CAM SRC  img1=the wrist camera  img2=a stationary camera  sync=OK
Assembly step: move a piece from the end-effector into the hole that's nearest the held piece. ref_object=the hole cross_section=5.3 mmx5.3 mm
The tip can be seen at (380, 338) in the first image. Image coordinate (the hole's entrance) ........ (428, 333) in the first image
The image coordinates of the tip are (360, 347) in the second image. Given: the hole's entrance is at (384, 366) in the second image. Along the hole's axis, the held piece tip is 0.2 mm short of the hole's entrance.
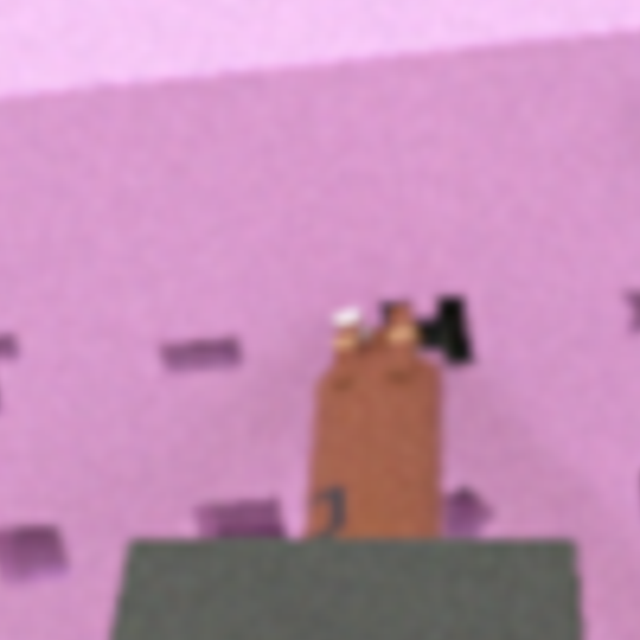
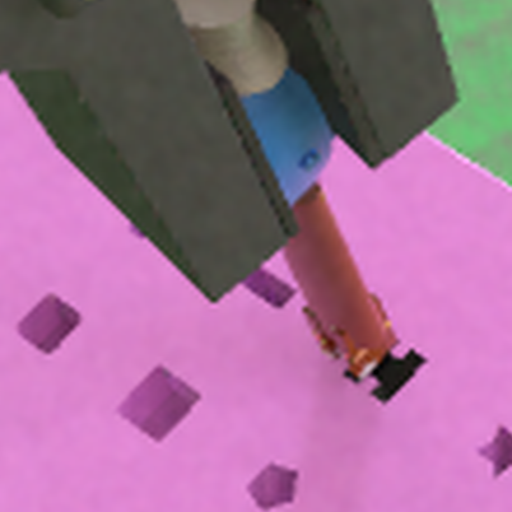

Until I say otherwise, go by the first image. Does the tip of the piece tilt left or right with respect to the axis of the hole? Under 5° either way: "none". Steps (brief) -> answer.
Tip at (380, 338)
10 mm back along its center line: (376, 432)
If it were straight, that would be at (370, 433)
The difference has a component of 6.0 px right
At about 17.24 px/mm, that's 6.0 / 17.24 = 0.3 mm
Its tail end leans asin(0.3 / 10) = 2° that way, so its tip points left
Final answer: none
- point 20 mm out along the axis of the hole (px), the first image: (412, 534)
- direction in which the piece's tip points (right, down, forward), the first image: [-0.02, -0.54, 0.84]
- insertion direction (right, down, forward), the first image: [0.01, -0.54, 0.84]
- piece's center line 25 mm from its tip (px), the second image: (291, 198)
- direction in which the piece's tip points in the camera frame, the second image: [0.33, 0.47, 0.82]
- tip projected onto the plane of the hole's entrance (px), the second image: (361, 349)
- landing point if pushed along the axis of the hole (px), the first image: (381, 336)
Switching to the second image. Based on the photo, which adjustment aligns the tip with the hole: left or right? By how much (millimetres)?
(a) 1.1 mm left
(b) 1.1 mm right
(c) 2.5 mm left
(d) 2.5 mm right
b
